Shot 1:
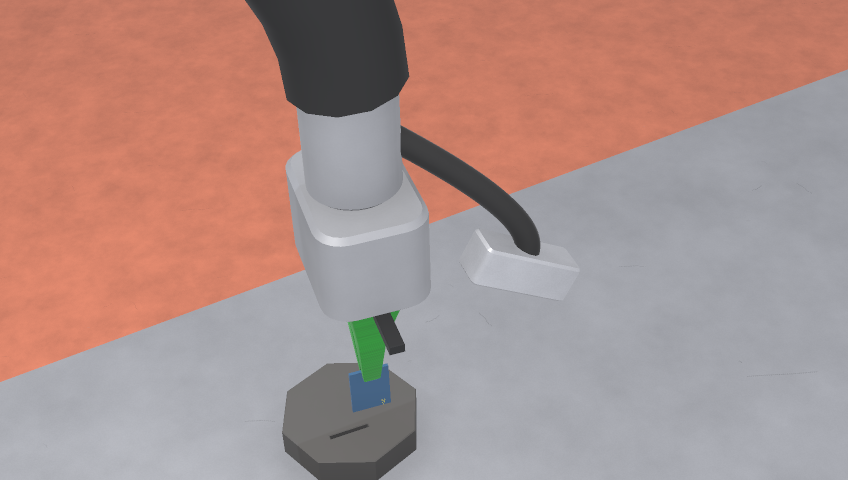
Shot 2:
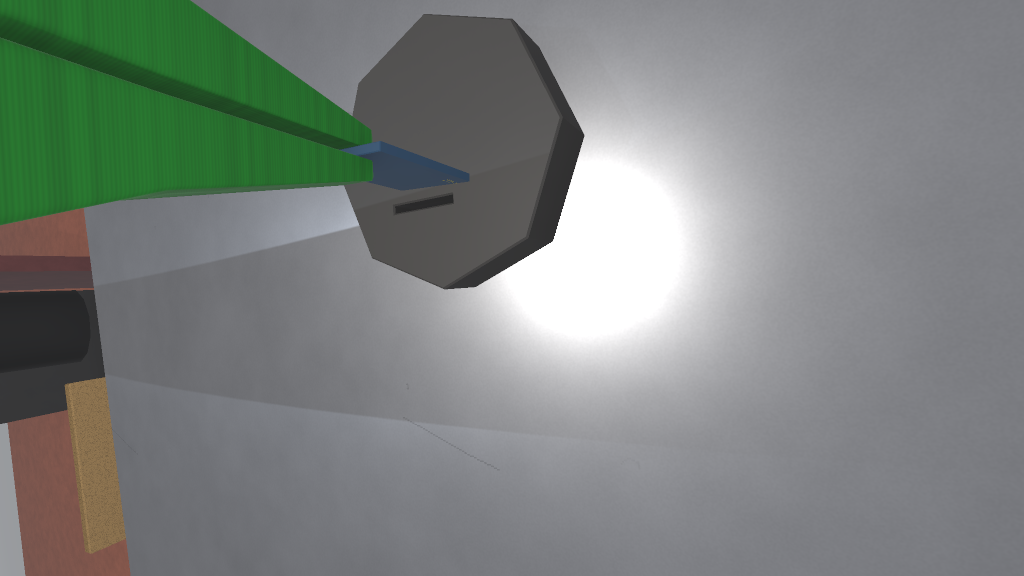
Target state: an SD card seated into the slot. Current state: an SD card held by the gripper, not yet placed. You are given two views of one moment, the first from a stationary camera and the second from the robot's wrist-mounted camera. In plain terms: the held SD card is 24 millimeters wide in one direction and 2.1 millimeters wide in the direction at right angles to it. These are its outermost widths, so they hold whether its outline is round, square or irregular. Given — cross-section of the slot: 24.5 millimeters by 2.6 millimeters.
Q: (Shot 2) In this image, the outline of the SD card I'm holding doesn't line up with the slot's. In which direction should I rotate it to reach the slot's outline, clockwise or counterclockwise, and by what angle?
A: Counterclockwise, 3.8°.

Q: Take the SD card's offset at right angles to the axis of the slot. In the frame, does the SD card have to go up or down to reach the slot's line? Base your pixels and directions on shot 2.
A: It has to go down in the frame.

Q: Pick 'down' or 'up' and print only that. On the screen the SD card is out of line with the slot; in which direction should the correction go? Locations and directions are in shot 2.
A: down

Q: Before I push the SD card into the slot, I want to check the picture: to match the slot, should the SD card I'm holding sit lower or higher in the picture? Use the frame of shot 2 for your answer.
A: lower

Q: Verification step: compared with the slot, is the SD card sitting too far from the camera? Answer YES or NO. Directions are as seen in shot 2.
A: NO
